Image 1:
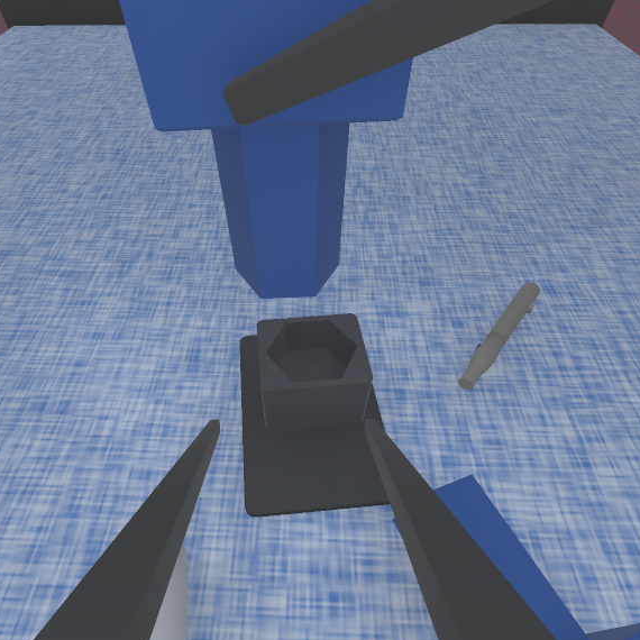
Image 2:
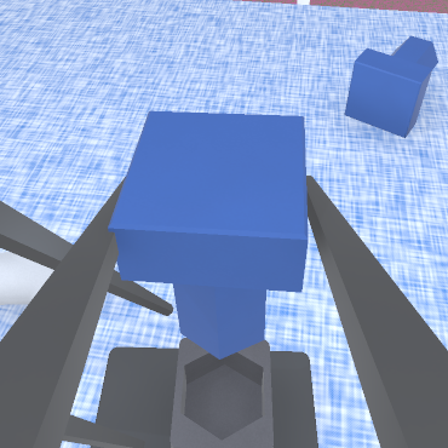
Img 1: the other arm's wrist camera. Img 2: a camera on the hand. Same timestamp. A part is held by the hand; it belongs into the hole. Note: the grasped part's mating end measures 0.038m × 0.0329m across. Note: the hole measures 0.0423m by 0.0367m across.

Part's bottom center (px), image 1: (287, 266)
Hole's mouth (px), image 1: (311, 349)
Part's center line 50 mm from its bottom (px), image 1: (279, 110)
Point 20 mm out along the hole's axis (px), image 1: (313, 316)
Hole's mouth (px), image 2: (223, 389)
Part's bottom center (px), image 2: (224, 315)
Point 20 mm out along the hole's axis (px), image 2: (222, 368)
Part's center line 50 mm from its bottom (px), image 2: (220, 233)
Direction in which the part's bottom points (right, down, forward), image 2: [0.04, 0.75, 0.66]
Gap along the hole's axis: 44.9 mm
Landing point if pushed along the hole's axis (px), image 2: (225, 366)
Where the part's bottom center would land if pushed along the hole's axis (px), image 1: (289, 350)

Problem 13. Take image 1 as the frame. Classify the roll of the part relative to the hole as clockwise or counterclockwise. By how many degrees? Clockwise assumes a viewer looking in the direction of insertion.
Clockwise, 4°

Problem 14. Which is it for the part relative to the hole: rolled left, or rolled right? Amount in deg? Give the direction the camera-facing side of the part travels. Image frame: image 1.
Left, 4°

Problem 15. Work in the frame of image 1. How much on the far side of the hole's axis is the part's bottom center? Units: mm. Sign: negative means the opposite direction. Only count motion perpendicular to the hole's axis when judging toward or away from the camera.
-0.7

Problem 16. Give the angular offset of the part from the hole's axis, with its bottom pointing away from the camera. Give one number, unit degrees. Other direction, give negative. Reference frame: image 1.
1

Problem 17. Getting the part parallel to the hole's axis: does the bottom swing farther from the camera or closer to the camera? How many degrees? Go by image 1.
Closer, 1°

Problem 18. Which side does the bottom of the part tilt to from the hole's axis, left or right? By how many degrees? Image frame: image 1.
Right, 1°

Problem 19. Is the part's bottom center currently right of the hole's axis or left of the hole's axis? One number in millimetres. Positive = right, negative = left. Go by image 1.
-10.5

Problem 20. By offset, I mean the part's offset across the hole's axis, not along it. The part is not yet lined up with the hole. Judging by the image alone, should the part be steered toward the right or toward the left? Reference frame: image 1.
Toward the right

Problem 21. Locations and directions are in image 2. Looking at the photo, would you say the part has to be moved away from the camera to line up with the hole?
No
